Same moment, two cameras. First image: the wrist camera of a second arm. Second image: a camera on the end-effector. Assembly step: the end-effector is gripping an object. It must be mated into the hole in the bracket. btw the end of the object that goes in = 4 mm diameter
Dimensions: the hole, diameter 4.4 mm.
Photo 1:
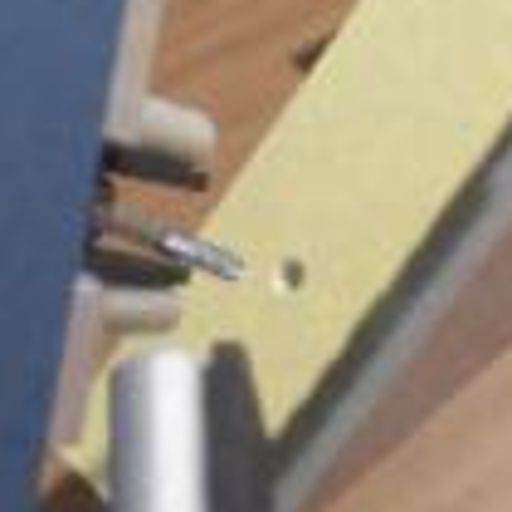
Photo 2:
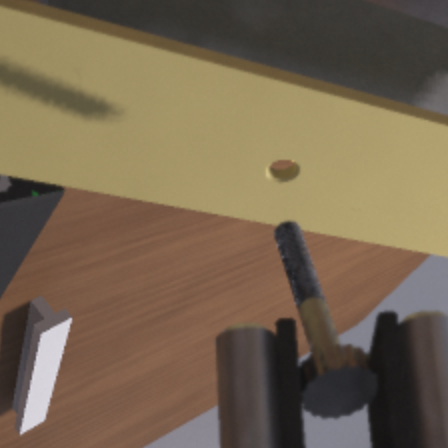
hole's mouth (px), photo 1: [289, 275]
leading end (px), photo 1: [234, 268]
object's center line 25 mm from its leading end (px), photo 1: [101, 215]
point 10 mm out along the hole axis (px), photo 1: [256, 267]
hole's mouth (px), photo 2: [283, 171]
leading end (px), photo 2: [287, 230]
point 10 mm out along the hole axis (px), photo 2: [291, 225]
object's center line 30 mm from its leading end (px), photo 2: [339, 390]
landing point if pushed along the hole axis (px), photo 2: [277, 163]
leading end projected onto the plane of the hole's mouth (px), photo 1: [277, 279]
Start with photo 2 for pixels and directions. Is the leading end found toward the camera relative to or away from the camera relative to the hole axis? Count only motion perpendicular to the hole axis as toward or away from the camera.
toward
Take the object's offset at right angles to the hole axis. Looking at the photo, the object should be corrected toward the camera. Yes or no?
No
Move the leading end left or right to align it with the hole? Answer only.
right
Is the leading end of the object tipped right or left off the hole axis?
left
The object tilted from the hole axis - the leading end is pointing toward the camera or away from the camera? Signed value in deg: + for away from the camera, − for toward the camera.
13
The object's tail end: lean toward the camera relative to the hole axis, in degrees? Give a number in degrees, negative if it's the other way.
13
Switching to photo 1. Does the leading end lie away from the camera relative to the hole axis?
yes
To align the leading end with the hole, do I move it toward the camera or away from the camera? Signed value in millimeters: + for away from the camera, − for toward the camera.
-1.9
